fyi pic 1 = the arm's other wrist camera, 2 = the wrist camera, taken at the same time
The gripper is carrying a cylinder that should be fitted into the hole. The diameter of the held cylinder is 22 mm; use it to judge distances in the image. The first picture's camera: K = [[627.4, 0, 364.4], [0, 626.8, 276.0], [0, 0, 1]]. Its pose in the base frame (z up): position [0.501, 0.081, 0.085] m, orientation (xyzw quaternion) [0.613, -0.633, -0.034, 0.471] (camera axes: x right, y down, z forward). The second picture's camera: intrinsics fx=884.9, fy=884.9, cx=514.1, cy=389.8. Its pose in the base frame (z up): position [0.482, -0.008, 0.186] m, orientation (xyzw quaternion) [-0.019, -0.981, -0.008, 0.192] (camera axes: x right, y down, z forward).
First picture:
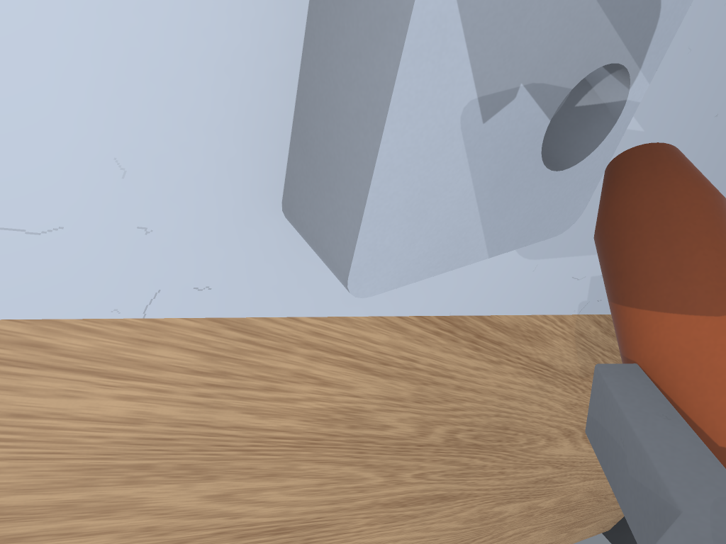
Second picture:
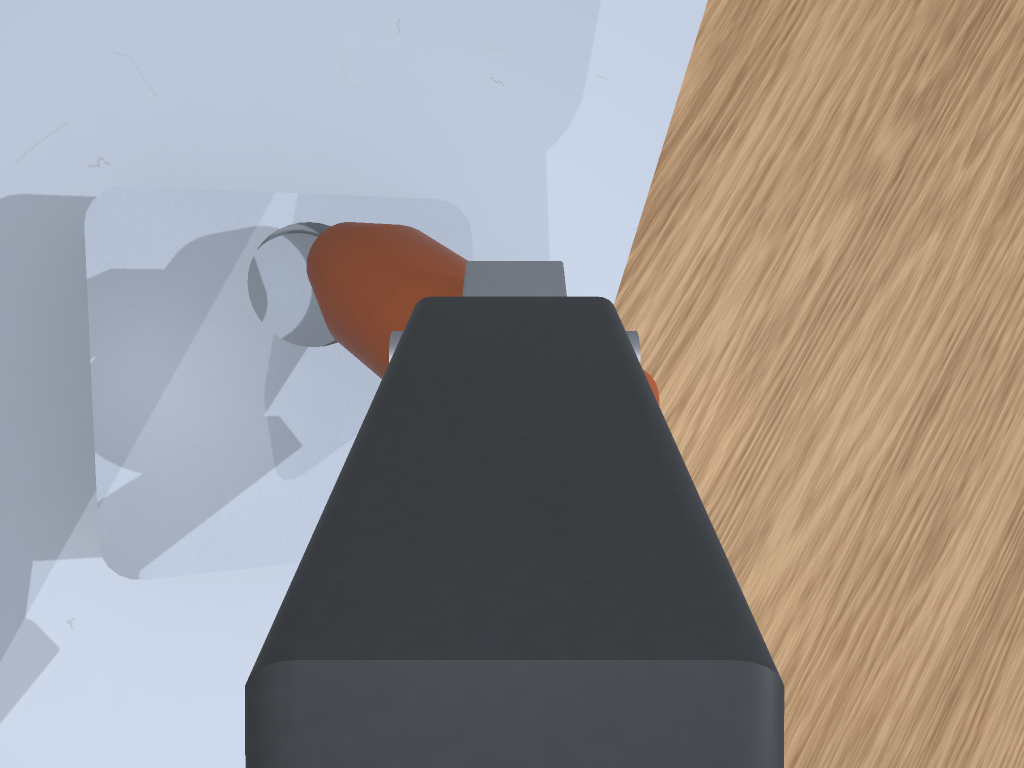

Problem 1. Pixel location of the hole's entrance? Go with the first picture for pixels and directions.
(586, 120)
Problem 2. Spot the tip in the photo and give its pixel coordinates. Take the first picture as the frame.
(642, 167)
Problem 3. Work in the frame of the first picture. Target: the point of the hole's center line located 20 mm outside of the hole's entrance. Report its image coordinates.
(672, 175)
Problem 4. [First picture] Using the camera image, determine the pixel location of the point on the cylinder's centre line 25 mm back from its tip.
(677, 285)
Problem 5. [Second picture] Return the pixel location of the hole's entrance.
(312, 284)
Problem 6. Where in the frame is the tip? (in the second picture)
(342, 260)
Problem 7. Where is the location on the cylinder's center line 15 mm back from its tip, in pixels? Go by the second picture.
(390, 295)
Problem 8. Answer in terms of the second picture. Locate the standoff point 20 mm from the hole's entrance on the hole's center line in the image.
(333, 271)
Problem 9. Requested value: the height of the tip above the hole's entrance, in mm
13.2
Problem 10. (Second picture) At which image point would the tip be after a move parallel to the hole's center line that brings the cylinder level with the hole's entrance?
(328, 269)
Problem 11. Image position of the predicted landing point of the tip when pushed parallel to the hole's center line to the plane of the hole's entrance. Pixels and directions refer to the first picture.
(588, 132)
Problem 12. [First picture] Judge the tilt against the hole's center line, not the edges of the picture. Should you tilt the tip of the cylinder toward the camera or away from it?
toward
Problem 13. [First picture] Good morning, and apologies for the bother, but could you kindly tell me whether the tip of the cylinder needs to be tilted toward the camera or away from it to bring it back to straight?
Toward
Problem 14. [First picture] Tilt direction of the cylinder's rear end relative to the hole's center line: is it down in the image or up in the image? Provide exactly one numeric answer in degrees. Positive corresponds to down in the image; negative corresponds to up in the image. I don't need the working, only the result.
29.4
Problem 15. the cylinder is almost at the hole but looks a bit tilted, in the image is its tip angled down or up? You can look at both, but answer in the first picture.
its tip is angled up.
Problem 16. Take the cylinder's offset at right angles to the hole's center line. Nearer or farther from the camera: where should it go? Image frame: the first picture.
nearer
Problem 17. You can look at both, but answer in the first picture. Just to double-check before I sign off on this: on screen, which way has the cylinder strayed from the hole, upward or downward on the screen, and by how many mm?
Downward, 1.5 mm
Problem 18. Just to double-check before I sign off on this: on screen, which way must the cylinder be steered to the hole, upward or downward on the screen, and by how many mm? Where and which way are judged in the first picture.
Upward, 1.5 mm
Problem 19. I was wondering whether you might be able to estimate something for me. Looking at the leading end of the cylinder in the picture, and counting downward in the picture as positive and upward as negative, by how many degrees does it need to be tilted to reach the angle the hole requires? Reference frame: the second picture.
+27.2°
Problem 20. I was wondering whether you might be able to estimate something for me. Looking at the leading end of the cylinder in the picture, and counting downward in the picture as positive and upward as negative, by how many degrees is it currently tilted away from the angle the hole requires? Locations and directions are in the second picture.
-27.2°
